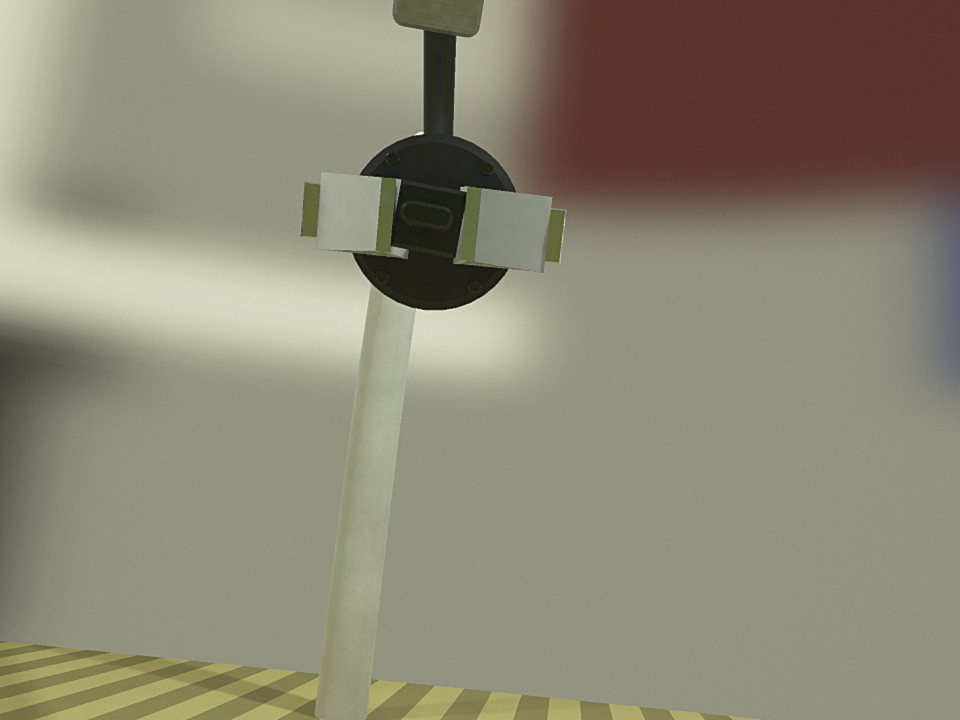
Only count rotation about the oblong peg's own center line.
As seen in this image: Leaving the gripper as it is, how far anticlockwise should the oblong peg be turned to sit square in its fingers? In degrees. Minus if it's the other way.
5
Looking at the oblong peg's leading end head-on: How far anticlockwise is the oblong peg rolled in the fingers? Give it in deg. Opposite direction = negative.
-5
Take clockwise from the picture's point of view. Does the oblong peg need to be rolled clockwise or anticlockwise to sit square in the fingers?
Anticlockwise
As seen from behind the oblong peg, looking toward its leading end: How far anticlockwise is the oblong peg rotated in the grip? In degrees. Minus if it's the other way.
5
